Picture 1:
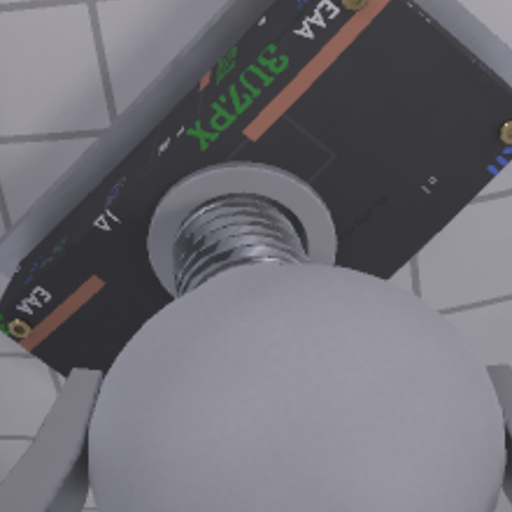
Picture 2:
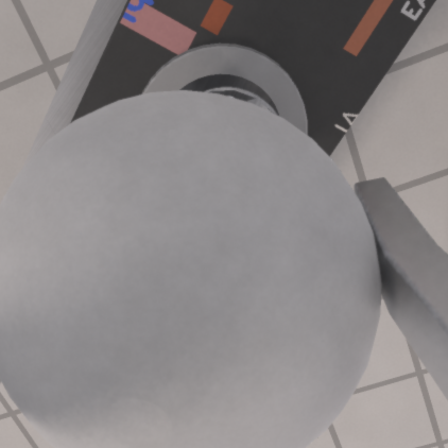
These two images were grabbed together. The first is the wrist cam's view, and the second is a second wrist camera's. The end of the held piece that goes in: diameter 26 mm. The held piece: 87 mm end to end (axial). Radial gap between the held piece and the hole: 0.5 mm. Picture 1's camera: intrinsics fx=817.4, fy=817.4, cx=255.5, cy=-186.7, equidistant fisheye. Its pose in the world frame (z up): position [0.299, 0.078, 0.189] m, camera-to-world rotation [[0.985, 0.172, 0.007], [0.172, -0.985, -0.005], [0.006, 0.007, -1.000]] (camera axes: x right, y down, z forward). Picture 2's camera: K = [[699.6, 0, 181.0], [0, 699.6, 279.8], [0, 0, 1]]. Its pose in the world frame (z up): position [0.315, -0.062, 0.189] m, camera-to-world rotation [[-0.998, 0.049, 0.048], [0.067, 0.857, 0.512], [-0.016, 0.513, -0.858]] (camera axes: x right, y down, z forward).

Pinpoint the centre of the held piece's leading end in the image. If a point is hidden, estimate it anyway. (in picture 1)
[234, 250]

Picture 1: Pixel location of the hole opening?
[241, 249]

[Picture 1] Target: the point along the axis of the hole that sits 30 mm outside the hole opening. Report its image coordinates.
[240, 335]

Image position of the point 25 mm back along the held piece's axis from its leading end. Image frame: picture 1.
[255, 320]

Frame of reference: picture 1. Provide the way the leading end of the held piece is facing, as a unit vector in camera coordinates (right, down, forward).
[-0.17, -0.01, 0.99]

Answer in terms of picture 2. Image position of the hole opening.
[220, 136]

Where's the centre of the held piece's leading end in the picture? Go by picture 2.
[227, 142]

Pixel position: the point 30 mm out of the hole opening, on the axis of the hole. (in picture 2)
[225, 191]

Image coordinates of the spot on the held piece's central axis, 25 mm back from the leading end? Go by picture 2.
[212, 191]

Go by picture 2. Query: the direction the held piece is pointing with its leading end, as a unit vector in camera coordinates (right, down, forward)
[0.17, -0.53, 0.83]

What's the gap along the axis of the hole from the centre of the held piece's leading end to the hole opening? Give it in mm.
2.0 mm

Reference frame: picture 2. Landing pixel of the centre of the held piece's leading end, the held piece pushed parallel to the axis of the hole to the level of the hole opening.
[227, 139]

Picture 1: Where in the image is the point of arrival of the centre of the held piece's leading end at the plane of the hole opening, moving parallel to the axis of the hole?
[234, 245]

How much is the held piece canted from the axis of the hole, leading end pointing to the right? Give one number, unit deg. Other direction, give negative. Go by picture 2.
9

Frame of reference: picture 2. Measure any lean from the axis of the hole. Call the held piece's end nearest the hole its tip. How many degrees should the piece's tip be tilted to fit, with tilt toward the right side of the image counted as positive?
-9°

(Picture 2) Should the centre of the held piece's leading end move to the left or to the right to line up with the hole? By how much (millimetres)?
left, 1.5 mm

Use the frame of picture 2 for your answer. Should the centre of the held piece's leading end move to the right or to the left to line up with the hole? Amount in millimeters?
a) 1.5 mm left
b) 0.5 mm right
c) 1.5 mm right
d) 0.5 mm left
a

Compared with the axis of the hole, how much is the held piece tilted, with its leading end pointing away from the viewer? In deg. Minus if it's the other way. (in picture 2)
-1

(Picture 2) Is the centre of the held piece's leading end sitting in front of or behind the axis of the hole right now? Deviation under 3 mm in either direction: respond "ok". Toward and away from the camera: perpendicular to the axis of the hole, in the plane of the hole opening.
ok

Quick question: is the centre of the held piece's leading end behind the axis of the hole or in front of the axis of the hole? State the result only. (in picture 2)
behind
